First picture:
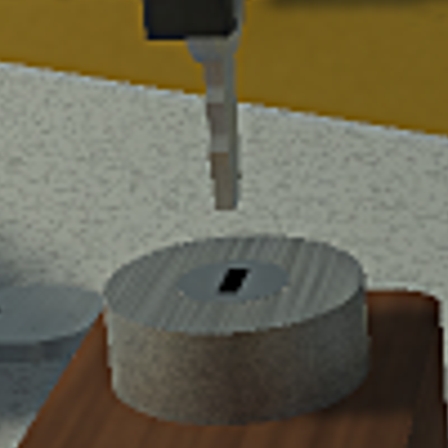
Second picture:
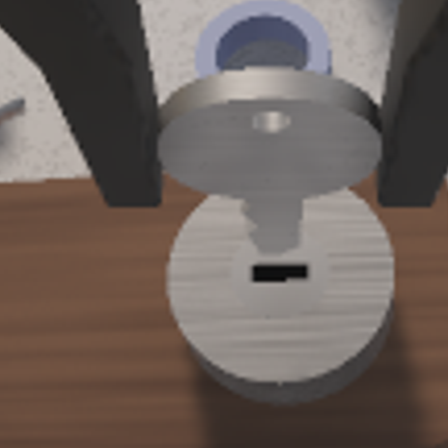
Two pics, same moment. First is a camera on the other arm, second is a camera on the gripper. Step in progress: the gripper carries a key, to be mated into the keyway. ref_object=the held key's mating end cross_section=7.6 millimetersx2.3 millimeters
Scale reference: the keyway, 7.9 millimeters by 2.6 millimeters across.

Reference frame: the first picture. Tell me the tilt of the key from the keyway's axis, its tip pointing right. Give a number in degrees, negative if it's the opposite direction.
-1

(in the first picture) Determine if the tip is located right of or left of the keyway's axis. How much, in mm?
0.0 mm

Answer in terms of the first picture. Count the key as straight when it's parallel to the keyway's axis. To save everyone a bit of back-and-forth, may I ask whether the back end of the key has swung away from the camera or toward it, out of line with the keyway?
Away

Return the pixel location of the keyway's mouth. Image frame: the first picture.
(233, 281)

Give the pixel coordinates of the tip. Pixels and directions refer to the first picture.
(226, 208)

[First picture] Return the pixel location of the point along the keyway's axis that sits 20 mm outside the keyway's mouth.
(219, 122)

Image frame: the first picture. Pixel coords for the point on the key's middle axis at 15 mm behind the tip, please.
(219, 85)

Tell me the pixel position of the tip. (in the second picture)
(269, 247)

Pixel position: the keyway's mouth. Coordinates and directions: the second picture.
(280, 272)

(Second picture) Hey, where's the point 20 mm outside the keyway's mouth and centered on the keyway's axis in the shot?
(266, 212)

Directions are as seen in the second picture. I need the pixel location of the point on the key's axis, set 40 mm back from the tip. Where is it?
(269, 90)

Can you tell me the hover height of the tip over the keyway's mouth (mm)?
9.5 mm

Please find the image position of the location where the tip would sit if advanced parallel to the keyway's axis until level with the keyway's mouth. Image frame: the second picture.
(275, 273)

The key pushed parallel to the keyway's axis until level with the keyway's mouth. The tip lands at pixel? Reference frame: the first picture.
(233, 283)
